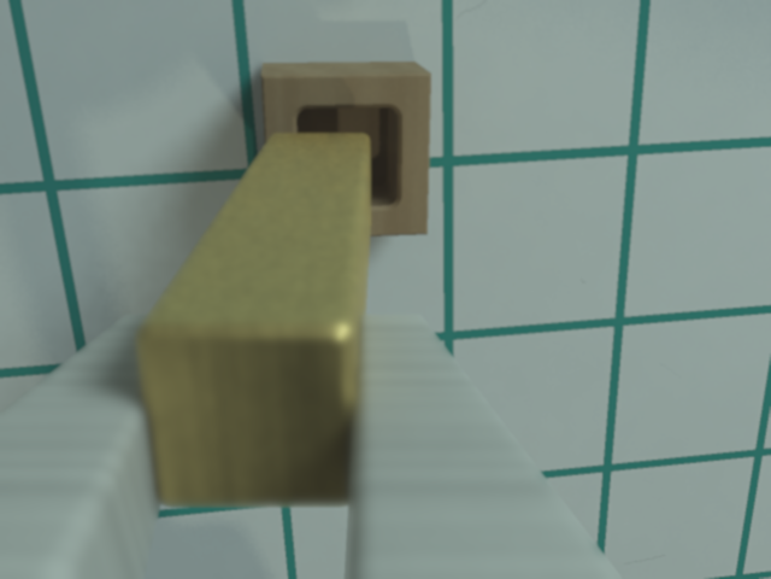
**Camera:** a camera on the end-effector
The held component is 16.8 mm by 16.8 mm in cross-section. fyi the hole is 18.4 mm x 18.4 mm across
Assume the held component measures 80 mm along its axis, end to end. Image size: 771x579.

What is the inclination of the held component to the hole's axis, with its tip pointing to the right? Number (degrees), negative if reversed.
7
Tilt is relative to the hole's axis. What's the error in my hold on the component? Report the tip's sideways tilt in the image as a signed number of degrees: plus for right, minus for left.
7°
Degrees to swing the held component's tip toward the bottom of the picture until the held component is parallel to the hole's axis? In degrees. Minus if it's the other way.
0
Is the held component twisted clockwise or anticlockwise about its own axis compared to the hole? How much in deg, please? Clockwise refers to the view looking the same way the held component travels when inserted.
0°
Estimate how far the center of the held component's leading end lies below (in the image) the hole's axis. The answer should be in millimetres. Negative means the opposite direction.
1
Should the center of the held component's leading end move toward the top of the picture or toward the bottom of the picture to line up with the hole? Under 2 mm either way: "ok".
ok
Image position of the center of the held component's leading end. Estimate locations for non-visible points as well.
[321, 181]
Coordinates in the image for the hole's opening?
[348, 159]
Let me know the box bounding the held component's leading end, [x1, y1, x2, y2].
[274, 137, 366, 224]
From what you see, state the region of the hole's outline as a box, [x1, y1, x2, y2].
[296, 107, 398, 209]
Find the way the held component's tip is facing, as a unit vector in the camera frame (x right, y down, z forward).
[0.00, -0.36, 0.93]
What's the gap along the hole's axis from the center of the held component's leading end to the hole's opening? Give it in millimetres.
Hard to tell when looking along the axis: about 1 to 17 mm. A look from the side would settle it.
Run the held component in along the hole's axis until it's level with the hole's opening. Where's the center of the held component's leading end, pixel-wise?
[318, 167]
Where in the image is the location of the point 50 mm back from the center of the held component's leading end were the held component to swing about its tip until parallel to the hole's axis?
[343, 290]
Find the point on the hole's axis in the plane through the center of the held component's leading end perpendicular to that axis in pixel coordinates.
[353, 173]
